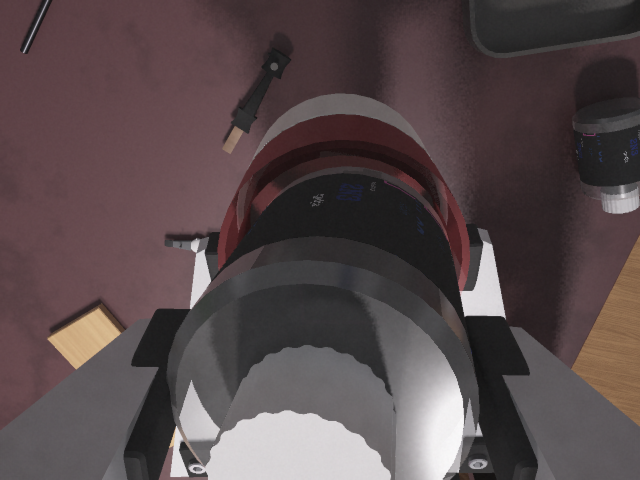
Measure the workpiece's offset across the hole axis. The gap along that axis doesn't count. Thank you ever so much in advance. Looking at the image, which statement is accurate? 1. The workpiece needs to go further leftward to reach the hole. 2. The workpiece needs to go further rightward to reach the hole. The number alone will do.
1

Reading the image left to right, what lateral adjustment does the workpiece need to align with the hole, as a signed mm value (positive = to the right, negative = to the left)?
-1 mm

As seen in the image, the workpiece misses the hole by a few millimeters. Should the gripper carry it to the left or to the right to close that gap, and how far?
To the left, 1 mm

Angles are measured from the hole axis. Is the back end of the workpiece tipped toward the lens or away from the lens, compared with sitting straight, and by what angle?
Toward the lens, 3°

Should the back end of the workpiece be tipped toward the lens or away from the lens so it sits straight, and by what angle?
Away from the lens, 3°

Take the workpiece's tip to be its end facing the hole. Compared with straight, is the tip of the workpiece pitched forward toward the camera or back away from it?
The tip is pitched back away from the camera.

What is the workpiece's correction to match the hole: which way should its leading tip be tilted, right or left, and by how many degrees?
Left, 6 degrees

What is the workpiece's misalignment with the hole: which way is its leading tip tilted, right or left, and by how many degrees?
Right, 6 degrees

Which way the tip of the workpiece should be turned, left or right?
It should be turned to the left.

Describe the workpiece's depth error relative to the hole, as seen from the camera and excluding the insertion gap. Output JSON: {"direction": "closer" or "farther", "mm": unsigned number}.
{"direction": "closer", "mm": 2}
